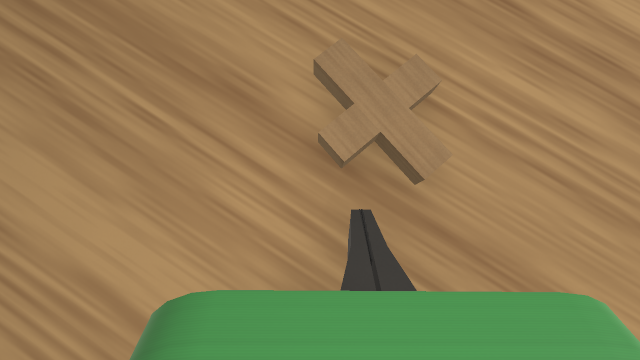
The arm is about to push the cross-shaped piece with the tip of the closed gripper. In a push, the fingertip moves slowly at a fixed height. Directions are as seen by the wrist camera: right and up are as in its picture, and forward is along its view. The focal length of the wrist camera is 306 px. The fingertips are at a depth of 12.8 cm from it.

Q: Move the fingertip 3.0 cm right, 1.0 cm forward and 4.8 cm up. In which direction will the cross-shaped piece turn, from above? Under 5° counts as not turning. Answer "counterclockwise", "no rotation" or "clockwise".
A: counterclockwise

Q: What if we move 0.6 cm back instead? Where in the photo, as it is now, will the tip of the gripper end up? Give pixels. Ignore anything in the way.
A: [360, 225]

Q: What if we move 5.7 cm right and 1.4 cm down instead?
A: [495, 257]
